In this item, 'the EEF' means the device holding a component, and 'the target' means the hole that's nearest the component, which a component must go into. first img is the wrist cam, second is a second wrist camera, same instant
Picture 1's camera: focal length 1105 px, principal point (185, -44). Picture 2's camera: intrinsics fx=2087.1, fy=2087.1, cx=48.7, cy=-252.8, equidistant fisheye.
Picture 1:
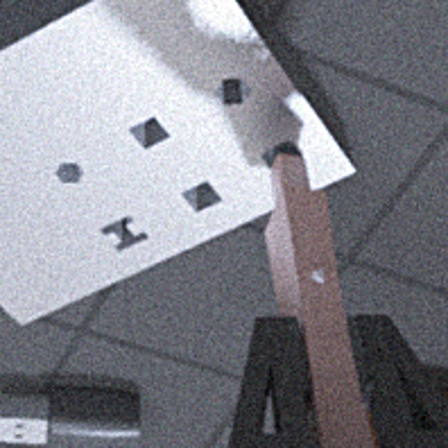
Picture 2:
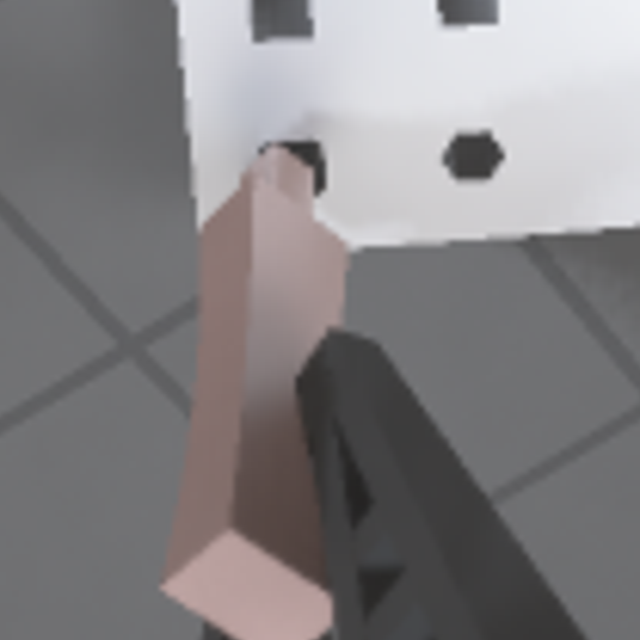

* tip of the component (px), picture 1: (287, 164)
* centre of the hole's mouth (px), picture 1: (283, 158)
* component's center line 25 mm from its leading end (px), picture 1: (304, 270)
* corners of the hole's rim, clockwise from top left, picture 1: (259, 154), (290, 139), (307, 162), (276, 176)
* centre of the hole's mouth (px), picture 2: (292, 169)
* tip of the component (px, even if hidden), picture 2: (277, 171)
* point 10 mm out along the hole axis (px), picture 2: (292, 221)
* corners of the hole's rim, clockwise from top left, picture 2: (258, 144), (322, 139), (325, 195), (262, 199)
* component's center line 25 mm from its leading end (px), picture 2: (271, 310)
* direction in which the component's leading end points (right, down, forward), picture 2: [0.12, -0.30, 0.94]
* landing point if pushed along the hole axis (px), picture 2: (277, 170)
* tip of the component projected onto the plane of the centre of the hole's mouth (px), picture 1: (287, 163)
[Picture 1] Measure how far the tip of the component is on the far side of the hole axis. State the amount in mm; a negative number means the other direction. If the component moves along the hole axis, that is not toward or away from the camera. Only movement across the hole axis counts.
1.3
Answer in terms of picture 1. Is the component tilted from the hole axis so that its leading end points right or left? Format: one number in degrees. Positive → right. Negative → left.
-0.5
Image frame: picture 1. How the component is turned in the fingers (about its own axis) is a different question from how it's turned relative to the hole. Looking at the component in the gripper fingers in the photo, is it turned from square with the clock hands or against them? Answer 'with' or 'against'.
with
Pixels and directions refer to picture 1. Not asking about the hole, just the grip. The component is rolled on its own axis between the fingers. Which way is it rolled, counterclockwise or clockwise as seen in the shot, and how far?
Clockwise, 11.9°
